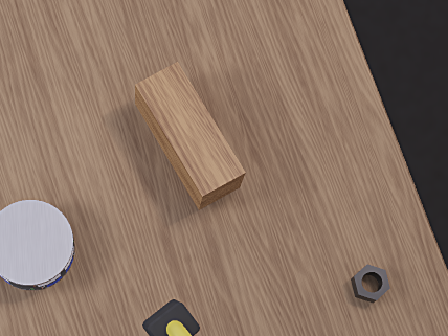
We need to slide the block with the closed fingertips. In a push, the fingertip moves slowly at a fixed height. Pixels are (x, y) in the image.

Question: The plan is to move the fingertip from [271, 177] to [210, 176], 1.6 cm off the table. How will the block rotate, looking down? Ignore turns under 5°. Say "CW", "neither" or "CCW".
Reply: CW
